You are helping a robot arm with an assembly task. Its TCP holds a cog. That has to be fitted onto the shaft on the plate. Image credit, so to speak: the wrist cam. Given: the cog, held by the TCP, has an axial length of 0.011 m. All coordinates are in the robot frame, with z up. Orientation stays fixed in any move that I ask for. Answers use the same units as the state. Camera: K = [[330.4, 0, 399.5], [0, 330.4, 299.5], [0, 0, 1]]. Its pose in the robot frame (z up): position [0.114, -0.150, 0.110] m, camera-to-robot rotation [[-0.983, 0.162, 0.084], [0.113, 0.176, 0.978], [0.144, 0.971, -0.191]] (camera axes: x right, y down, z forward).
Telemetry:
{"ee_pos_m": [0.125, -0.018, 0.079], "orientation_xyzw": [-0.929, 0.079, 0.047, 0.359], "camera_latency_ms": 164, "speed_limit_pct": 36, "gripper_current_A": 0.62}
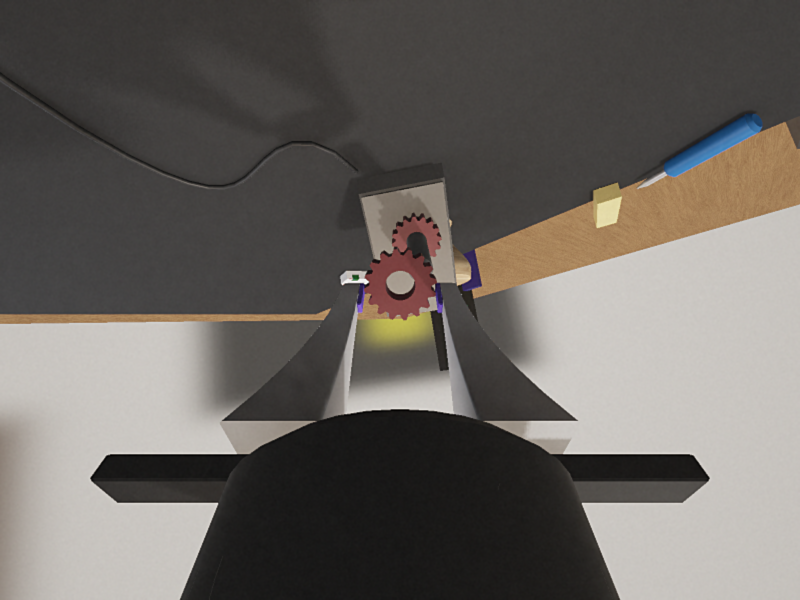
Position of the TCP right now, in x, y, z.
[0.125, -0.018, 0.079]
